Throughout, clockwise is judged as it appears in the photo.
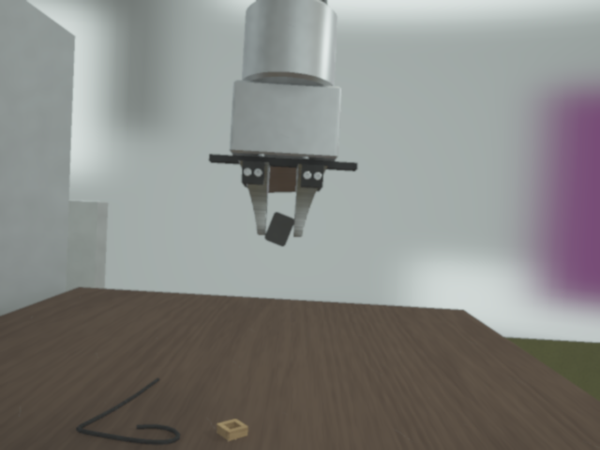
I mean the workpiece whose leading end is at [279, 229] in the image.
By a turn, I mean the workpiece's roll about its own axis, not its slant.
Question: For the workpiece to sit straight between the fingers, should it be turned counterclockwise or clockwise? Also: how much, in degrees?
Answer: 19 deg counterclockwise
